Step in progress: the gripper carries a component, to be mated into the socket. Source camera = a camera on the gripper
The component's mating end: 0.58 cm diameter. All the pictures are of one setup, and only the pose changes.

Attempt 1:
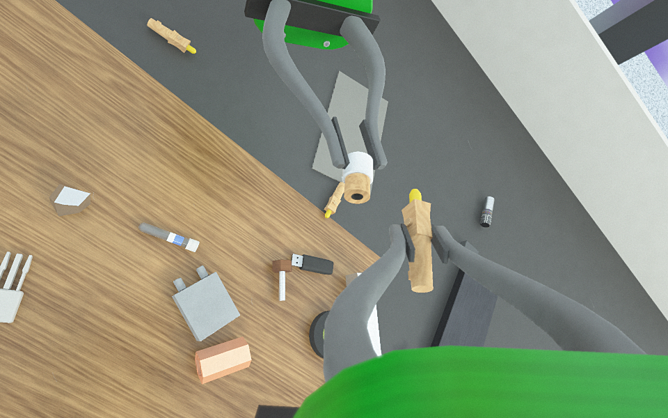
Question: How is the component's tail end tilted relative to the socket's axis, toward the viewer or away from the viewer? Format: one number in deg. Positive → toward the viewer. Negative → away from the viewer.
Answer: 0

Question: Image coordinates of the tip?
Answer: (414, 190)

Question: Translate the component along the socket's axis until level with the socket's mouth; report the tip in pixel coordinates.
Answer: (414, 189)

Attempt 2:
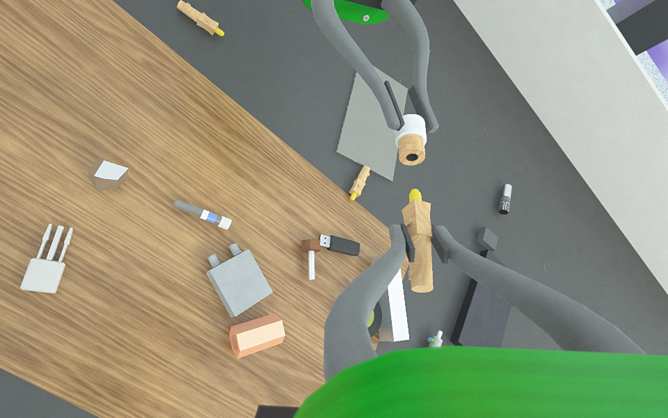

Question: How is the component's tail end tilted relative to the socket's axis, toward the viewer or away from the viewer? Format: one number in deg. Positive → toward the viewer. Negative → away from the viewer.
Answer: 0

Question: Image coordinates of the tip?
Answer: (414, 190)

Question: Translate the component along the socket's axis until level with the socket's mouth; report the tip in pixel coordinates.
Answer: (412, 157)

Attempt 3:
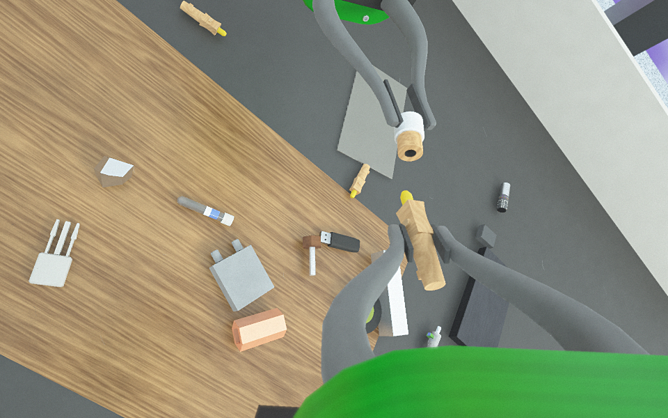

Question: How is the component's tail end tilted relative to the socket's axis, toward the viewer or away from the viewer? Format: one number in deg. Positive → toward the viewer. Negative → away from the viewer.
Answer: 2

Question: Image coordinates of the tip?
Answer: (404, 192)

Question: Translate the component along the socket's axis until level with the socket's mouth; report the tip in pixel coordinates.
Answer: (402, 150)

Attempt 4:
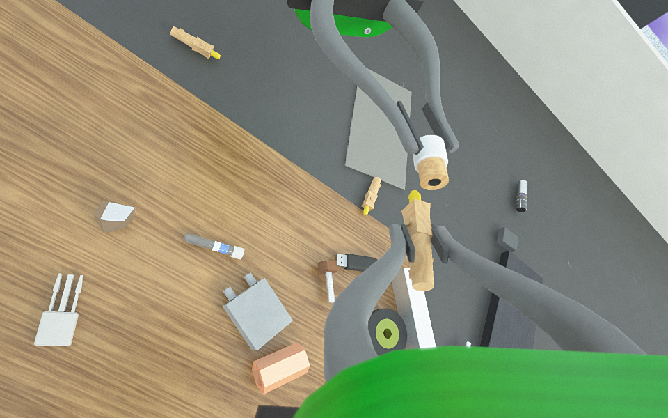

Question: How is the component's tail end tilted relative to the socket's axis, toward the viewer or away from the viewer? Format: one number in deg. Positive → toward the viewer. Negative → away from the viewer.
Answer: 5

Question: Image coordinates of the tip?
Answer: (414, 192)

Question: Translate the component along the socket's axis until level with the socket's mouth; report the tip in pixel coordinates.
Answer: (413, 189)

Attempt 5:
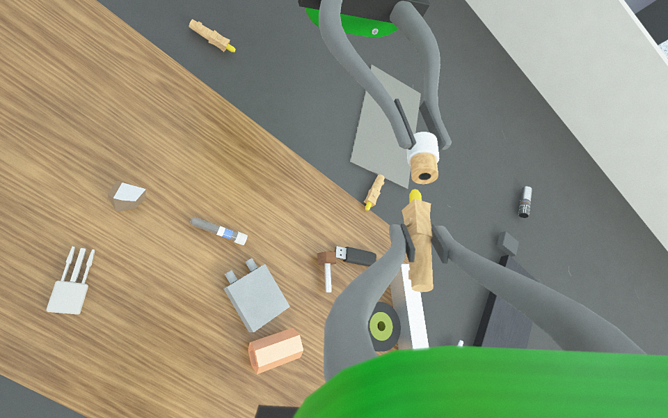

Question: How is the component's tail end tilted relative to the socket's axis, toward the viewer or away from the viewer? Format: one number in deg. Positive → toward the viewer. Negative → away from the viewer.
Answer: 1

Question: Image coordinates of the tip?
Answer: (414, 191)

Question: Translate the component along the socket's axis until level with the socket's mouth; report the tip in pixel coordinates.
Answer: (413, 173)

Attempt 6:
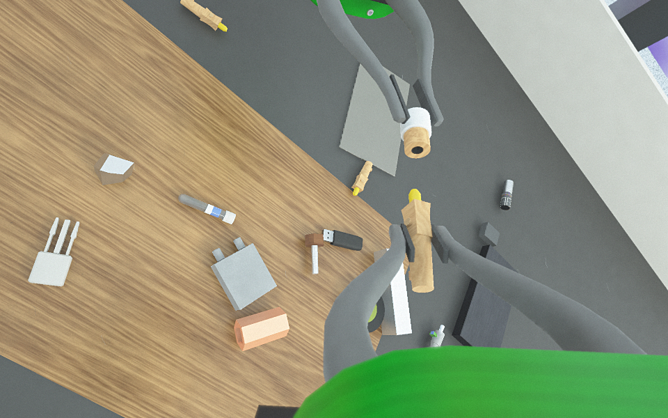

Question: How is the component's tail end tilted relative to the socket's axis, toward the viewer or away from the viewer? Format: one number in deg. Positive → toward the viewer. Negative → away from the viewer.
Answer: 0

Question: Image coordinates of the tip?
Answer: (414, 190)

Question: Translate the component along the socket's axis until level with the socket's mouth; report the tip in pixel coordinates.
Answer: (411, 150)

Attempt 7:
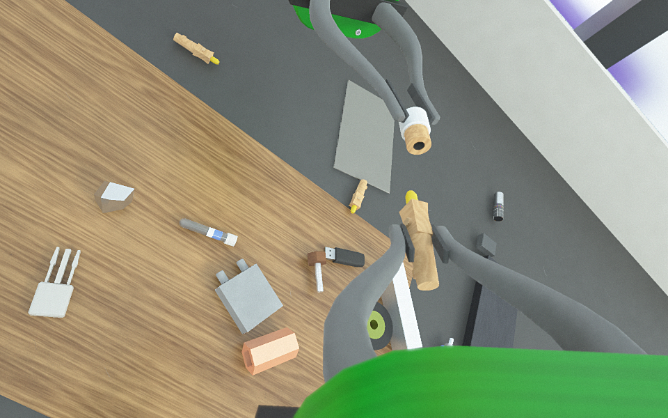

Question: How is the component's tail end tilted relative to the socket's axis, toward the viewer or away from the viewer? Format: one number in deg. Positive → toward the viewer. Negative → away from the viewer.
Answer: 0

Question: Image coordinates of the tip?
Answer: (410, 192)

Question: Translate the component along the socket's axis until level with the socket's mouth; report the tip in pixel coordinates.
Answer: (401, 146)

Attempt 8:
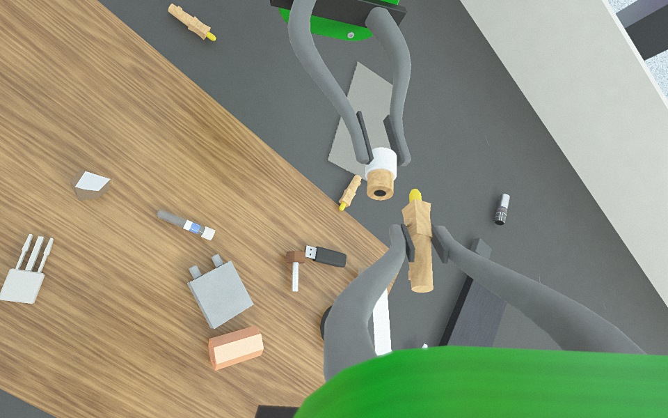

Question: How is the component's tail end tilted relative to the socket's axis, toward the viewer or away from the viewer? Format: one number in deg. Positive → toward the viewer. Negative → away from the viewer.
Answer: 1

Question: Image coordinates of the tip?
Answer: (414, 190)

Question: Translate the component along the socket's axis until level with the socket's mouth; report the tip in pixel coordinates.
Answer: (414, 189)
